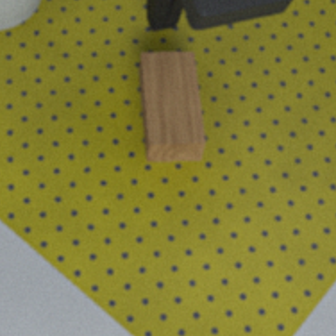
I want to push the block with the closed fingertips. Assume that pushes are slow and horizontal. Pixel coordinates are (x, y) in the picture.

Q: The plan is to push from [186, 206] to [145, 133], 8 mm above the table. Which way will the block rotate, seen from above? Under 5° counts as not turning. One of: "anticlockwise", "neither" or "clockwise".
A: clockwise

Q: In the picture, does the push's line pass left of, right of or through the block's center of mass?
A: Left of it
